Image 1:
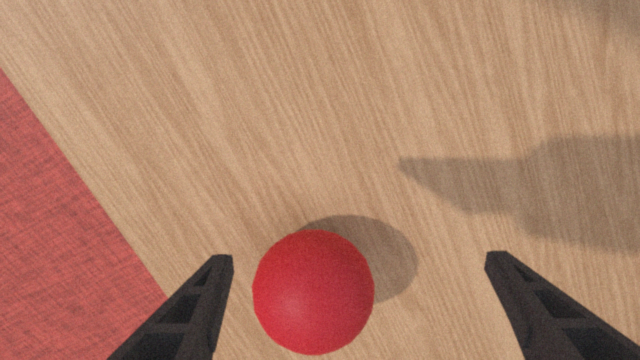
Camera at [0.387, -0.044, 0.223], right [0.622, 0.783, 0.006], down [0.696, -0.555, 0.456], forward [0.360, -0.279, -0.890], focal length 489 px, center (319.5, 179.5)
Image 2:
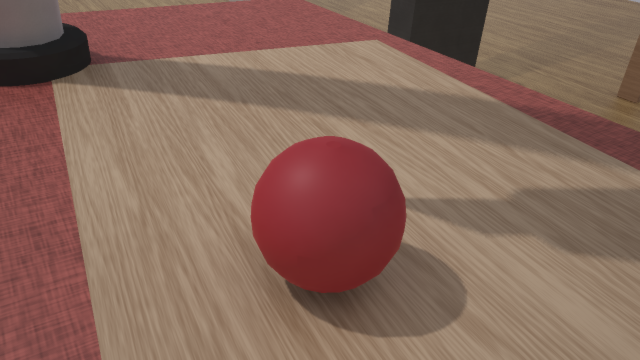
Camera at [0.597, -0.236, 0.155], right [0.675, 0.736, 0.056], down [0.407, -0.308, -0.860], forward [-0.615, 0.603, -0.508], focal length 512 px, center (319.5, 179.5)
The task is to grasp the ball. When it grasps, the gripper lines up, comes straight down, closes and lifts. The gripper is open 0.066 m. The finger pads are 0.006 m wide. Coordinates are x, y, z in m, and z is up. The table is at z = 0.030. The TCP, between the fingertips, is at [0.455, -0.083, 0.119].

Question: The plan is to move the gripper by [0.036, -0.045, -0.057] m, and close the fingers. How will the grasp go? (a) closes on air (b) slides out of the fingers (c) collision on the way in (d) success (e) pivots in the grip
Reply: d

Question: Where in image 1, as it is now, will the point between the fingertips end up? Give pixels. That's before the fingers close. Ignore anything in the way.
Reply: [312, 287]

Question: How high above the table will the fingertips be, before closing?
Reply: 0.032 m
